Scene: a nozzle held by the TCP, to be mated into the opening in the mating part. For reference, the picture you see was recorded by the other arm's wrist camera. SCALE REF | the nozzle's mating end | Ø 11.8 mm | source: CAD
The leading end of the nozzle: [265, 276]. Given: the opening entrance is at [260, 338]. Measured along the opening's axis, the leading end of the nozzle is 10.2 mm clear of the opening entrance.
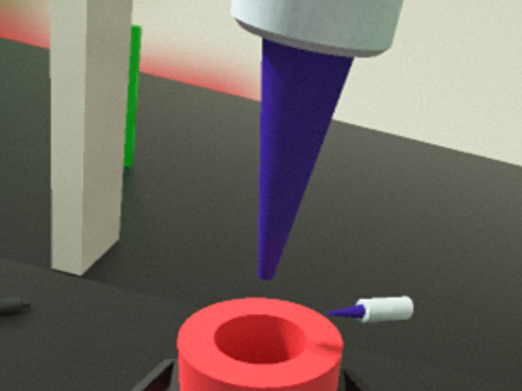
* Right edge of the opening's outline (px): [307, 340]
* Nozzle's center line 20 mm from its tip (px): [290, 145]
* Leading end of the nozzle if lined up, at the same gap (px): [263, 280]
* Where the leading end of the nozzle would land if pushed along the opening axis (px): [262, 332]

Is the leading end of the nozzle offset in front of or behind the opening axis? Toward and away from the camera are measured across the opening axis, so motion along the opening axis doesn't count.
Behind

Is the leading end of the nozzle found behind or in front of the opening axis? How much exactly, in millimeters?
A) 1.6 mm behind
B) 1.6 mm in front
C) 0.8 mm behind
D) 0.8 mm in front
A

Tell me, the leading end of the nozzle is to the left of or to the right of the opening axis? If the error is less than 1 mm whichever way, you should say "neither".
neither

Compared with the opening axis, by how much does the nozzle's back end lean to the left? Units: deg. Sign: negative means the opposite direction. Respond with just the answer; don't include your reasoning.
-7
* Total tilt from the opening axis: 7°
